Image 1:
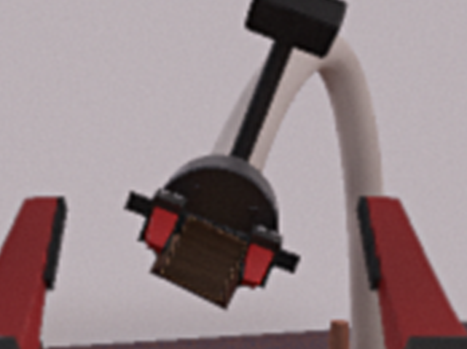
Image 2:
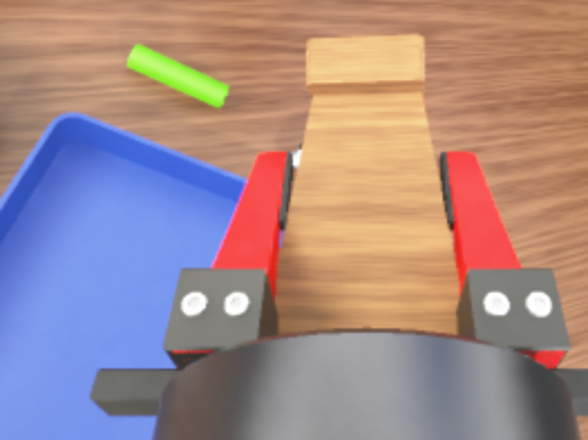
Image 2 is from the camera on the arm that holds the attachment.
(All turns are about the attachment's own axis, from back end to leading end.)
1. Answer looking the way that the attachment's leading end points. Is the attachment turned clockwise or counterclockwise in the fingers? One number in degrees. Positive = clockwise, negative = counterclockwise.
-5
